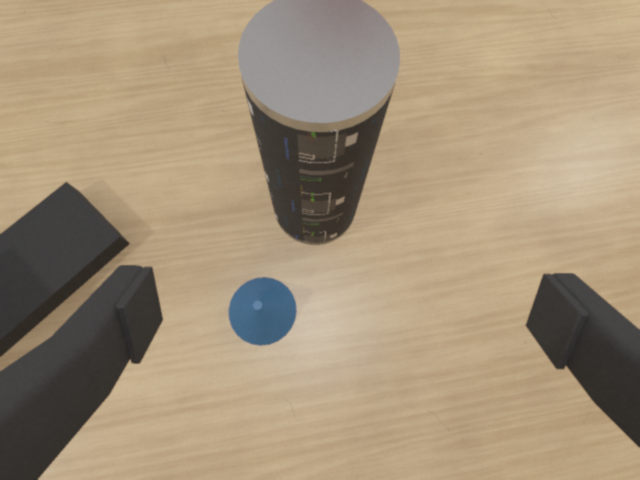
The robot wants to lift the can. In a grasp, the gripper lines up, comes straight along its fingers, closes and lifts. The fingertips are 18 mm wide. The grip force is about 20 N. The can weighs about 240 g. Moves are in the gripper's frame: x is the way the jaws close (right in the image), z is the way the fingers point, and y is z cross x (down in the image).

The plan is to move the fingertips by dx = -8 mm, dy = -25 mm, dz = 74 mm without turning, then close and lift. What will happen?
It's held firmly, and lifts cleanly.

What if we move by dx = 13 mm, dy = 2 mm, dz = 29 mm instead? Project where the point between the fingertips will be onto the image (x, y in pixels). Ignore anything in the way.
[378, 253]

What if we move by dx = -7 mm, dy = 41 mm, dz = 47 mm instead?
[317, 309]
